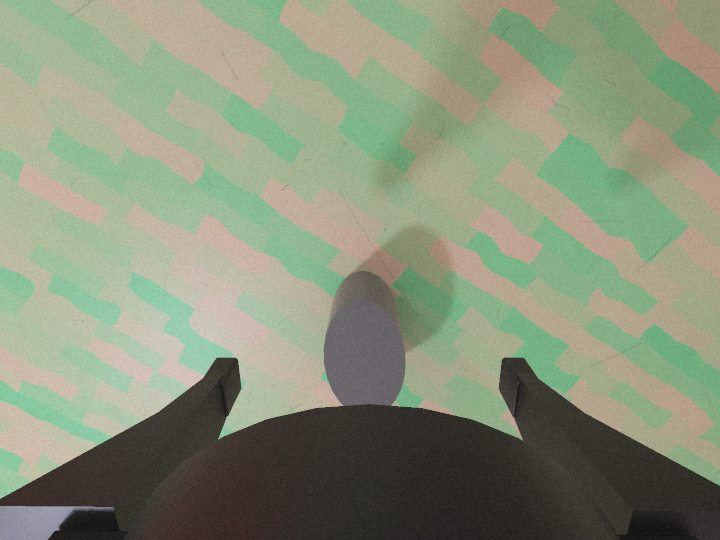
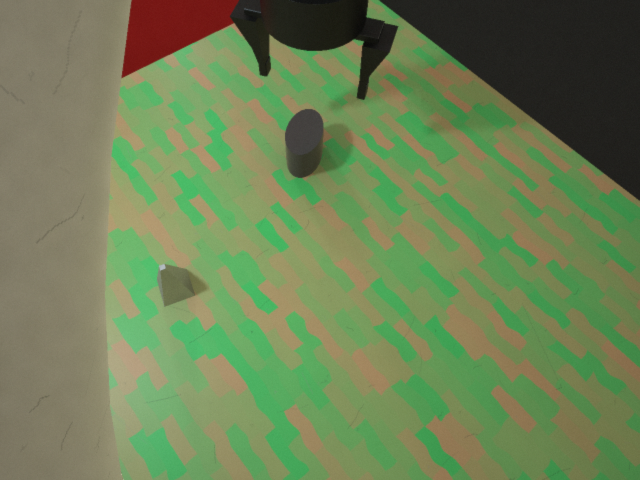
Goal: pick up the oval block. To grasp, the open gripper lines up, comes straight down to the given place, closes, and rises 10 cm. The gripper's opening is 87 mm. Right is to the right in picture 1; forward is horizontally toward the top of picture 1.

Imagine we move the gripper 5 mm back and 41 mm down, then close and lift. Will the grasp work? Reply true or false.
false

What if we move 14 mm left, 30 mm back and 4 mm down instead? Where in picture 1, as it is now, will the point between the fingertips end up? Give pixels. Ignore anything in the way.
[331, 437]

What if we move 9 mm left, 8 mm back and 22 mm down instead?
[345, 358]

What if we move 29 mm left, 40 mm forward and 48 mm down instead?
[299, 224]

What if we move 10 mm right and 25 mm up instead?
[404, 424]

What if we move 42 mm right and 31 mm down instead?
[473, 331]

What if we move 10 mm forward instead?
[369, 347]

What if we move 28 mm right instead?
[452, 374]
